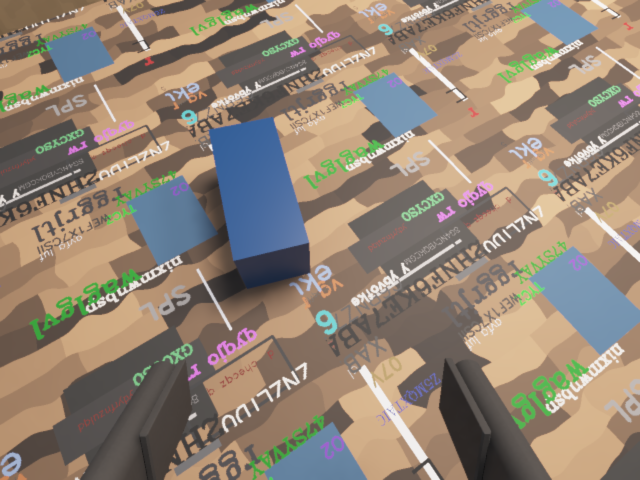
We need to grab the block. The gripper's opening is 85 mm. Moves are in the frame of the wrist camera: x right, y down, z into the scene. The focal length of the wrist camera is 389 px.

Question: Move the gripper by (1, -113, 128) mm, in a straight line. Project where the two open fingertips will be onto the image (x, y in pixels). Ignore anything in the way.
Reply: (255, 143) and (382, 143)

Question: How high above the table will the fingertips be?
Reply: 51 mm

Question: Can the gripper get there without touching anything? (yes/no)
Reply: no
